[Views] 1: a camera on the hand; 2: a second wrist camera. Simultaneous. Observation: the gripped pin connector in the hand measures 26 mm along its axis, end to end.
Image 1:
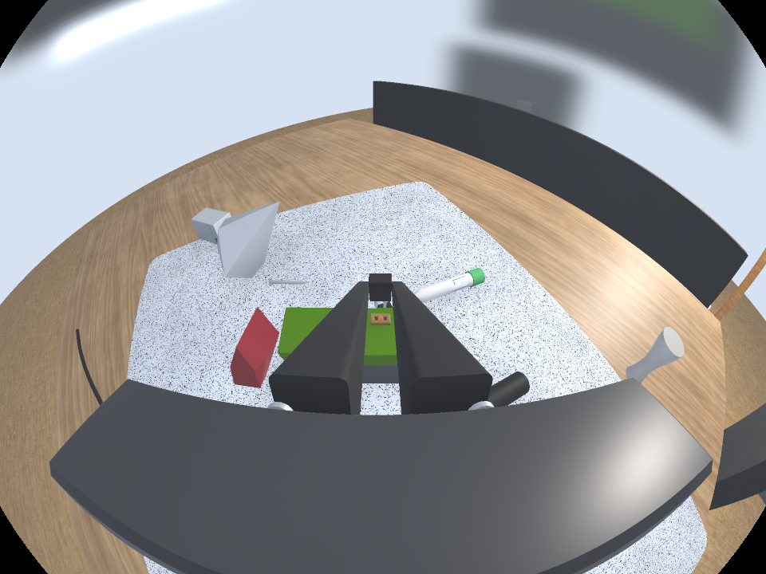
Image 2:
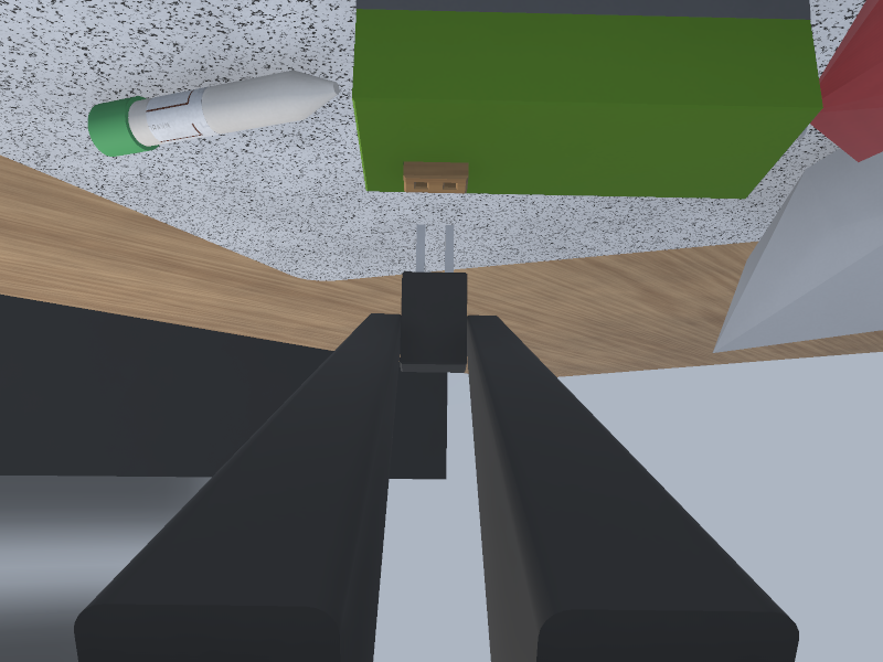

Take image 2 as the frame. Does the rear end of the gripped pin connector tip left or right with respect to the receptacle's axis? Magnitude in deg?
0°
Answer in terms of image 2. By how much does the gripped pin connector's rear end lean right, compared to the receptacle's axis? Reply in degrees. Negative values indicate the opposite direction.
0
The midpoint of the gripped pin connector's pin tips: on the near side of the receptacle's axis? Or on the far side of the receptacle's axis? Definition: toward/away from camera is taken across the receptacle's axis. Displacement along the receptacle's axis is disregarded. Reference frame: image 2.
far side
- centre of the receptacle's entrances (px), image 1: x=380, y=318
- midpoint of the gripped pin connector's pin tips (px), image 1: x=380, y=306
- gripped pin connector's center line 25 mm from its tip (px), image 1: x=380, y=279
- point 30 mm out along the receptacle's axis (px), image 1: x=380, y=287
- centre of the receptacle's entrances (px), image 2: x=435, y=186
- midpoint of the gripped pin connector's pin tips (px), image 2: x=435, y=226
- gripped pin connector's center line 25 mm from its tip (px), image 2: x=433, y=361
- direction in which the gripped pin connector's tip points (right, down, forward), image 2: [0.01, -0.96, 0.29]
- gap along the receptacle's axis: 6 mm
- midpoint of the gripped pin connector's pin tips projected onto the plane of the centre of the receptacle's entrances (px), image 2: x=435, y=197
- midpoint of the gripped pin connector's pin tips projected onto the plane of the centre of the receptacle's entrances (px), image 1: x=380, y=311
